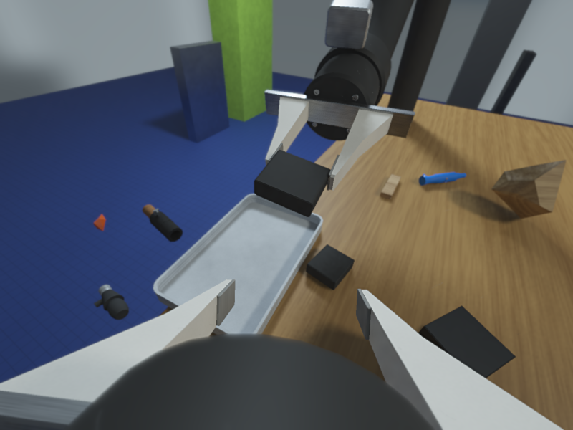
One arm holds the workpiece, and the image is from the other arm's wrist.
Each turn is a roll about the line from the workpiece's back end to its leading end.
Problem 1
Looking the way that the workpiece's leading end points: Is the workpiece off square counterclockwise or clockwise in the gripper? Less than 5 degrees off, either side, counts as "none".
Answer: Counterclockwise
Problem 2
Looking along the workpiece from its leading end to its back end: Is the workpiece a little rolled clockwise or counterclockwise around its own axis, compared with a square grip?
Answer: Clockwise
